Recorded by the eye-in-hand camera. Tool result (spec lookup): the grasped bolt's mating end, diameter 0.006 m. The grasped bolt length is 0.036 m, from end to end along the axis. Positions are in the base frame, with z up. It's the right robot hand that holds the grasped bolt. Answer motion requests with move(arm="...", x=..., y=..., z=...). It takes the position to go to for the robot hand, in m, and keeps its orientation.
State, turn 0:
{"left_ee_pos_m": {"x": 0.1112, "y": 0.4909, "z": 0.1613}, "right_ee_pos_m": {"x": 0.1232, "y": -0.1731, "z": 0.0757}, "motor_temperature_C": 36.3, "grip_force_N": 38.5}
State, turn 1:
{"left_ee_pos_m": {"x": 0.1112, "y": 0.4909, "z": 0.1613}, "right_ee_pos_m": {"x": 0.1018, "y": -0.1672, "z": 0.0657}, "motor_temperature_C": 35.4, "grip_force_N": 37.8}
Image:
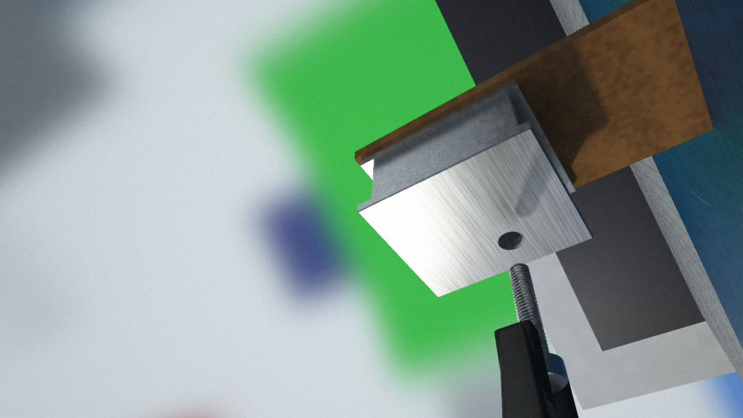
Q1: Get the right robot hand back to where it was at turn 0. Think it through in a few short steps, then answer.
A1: Now at {"x": 0.1018, "y": -0.1672, "z": 0.0657}
Move by {"x": 0.0214, "y": -0.0059, "z": 0.0100}
x: 0.1018 + 0.0214 = 0.1232
y: -0.1672 - 0.0059 = -0.1731
z: 0.0657 + 0.0100 = 0.0757
So: move(arm="right", x=0.1232, y=-0.1731, z=0.0757)
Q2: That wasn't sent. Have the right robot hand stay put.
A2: move(arm="right", x=0.1018, y=-0.1672, z=0.0657)
